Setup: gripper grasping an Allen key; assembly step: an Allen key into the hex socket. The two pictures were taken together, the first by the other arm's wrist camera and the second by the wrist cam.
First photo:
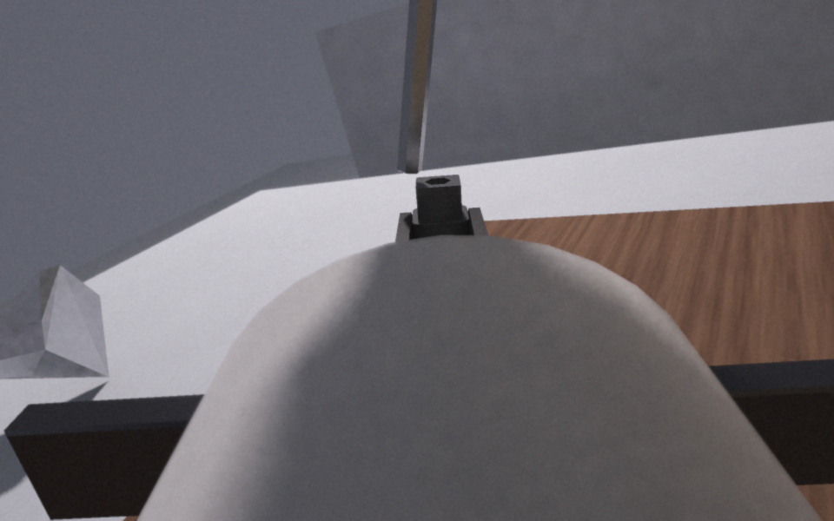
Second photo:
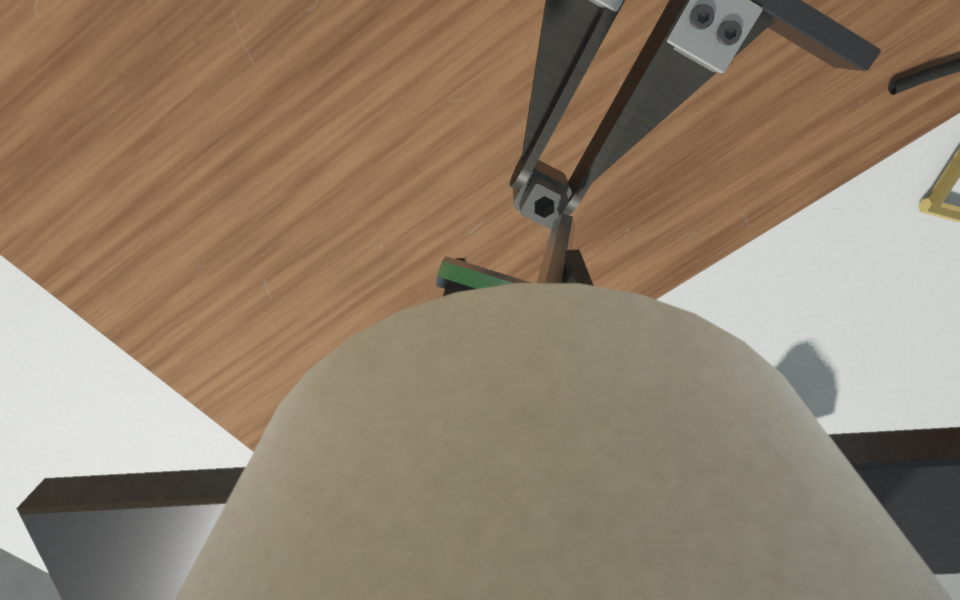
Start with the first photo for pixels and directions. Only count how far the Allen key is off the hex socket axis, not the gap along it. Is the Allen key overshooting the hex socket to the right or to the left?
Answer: left
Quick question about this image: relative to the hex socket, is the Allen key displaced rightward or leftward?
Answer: It's displaced leftward.
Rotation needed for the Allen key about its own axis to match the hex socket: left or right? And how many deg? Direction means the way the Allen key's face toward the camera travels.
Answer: left, 12°
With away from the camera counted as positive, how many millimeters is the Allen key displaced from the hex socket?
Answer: 1.1 mm
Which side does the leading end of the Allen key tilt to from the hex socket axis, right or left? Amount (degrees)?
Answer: left, 9°
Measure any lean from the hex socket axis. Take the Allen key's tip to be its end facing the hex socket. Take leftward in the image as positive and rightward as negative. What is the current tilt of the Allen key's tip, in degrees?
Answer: 9°
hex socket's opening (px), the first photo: [437, 181]
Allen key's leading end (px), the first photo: [409, 171]
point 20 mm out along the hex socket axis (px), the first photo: [431, 92]
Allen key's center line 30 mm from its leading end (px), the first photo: [420, 33]
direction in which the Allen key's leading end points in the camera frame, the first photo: [-0.08, 0.92, 0.39]
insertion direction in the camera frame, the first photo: [0.08, 0.91, 0.40]
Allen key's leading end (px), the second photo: [564, 223]
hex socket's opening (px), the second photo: [544, 207]
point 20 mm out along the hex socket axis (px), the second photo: [550, 231]
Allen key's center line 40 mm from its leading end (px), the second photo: [554, 271]
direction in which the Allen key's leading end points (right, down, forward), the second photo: [0.17, -0.36, 0.92]
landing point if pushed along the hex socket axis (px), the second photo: [563, 220]
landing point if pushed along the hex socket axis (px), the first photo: [410, 182]
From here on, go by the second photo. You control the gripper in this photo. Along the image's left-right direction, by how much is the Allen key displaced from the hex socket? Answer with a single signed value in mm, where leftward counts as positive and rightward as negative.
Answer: -4.0 mm
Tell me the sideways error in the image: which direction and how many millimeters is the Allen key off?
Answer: Right, 4.0 mm
